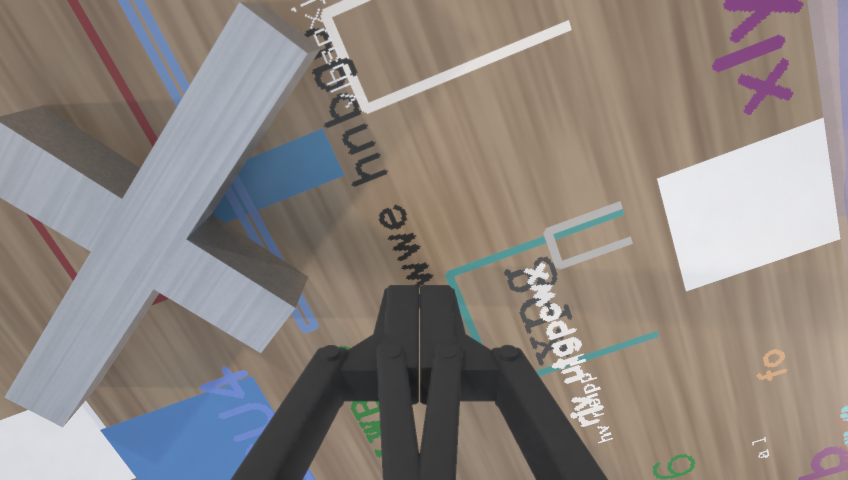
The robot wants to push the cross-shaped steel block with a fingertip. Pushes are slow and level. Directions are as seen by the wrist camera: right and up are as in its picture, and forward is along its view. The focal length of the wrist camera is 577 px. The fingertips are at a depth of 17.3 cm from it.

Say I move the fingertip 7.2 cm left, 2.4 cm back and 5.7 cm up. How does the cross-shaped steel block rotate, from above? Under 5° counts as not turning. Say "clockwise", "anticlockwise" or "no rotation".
anticlockwise
